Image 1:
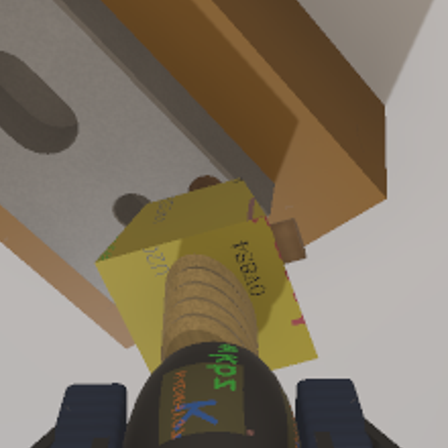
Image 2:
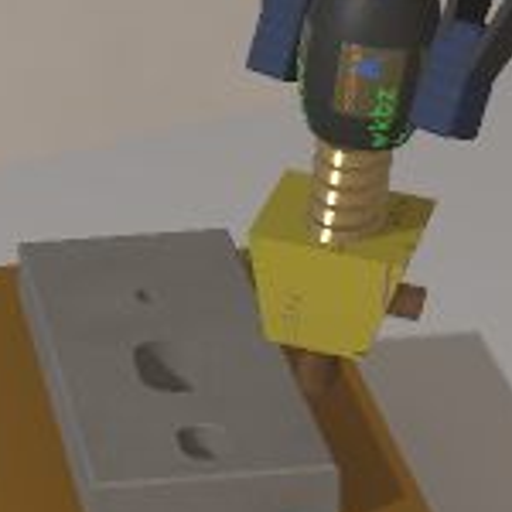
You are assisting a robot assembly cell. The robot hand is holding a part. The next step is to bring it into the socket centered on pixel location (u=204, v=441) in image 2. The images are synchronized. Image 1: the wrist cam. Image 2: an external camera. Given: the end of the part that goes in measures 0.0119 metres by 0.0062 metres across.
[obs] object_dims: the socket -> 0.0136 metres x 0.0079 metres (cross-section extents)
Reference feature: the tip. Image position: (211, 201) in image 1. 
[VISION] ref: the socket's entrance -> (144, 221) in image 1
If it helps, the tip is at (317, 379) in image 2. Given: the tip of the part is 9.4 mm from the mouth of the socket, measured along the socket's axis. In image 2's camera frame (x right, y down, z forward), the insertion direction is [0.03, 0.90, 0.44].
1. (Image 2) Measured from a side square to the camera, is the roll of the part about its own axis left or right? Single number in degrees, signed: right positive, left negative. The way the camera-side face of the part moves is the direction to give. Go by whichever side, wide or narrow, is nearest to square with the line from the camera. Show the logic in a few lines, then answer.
Across its tip, its midline runs from (300, 375) to (335, 383)
Square to the camera, that would run from (300, 376) to (335, 381)
So it's rolled about 8° left
Answer: -8

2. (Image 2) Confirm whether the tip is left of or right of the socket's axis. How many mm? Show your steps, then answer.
Tip at (317, 379), socket at (204, 441)
Gap along the axis ≈ 9.4 mm
Pushed straight in, it lands at (317, 431)
Its miss has a component of 113.3 px right
Scale that way ≈ 6.06 px/mm
Offset = 113.3 / 6.06 = 18.7 mm
Answer: right, 18.7 mm

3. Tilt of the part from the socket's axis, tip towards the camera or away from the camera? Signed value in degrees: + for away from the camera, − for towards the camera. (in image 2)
2

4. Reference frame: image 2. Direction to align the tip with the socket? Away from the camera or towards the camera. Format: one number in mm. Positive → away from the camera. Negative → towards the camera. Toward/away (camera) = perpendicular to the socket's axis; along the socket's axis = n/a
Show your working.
Image 2: tip at (317, 379), socket at (204, 441)
Image 1: tip at (211, 201), socket at (144, 221)
Let g be the gap along the axis, d the offset away from image 2's camera, and s the offset to the right in image 2
s ≈ 18.7 mm
In image 2 it looks 10.0 mm out along the axis: 0.91 g + 0.42 d - 0.01 s = 10.0
In image 1 it looks -6.6 mm out along the axis: 0.63 g - 0.52 d - 0.57 s = -6.6
Solving: g = 9.5 mm, d = 3.7 mm
Answer: -3.7

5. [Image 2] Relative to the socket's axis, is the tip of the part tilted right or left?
left

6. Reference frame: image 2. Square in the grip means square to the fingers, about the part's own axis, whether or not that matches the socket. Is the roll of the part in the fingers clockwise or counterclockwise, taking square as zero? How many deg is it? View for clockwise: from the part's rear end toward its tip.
counterclockwise, 19 deg

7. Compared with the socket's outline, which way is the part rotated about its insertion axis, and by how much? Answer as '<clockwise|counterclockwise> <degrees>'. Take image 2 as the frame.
clockwise 23
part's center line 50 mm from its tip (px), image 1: (212, 417)
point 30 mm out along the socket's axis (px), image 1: (108, 331)
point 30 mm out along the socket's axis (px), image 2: (202, 272)
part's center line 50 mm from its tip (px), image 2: (363, 96)
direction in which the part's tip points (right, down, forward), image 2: [-0.11, 0.87, 0.48]
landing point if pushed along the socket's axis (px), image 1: (218, 171)

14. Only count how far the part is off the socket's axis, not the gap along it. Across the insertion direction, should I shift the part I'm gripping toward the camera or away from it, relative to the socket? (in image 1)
I should shift it away from the camera.

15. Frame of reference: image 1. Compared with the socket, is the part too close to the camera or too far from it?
Too close
